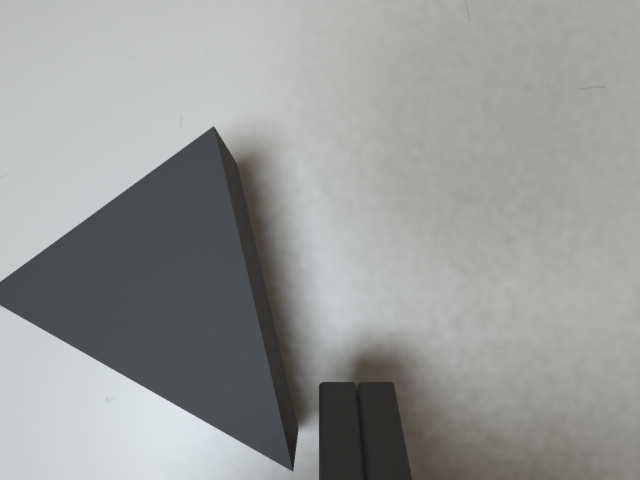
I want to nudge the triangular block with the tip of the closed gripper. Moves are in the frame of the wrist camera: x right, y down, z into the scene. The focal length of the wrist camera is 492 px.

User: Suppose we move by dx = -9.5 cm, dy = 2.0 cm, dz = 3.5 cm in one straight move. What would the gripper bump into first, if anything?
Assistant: The triangular block

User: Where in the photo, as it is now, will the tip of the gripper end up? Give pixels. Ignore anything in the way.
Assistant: (50, 433)

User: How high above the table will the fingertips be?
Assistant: -1.3 cm
